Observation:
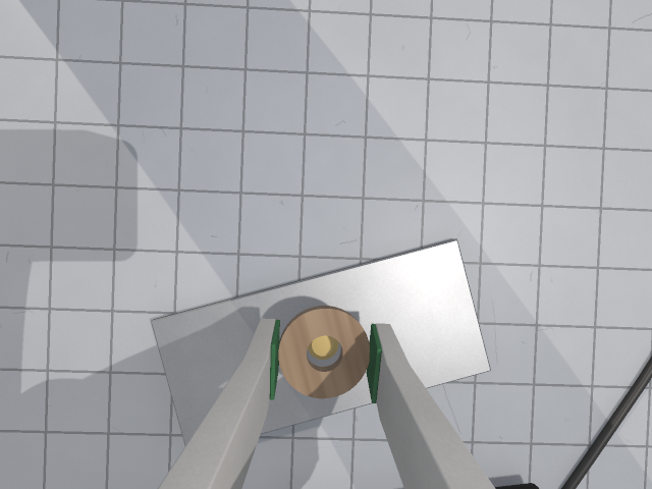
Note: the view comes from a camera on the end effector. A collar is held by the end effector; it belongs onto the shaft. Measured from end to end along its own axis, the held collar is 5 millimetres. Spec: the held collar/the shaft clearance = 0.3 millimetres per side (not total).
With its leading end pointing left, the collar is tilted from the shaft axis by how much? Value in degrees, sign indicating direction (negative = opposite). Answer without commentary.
4
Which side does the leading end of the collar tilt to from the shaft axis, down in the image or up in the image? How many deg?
Up, 3°
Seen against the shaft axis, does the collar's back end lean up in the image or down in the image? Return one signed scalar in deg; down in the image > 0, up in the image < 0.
3
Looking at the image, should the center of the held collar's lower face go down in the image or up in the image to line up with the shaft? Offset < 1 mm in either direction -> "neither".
neither
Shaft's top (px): (323, 345)
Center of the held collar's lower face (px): (323, 349)
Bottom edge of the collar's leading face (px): (323, 392)
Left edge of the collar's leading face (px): (278, 350)
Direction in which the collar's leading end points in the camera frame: [-0.10, -0.07, 0.99]
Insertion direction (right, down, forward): [-0.03, -0.02, 1.00]
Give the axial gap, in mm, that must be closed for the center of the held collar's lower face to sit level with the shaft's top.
Can't tell exactly when looking along the axis: probably 4 to 22 mm. A look from the side would help.
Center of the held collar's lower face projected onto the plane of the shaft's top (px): (322, 344)
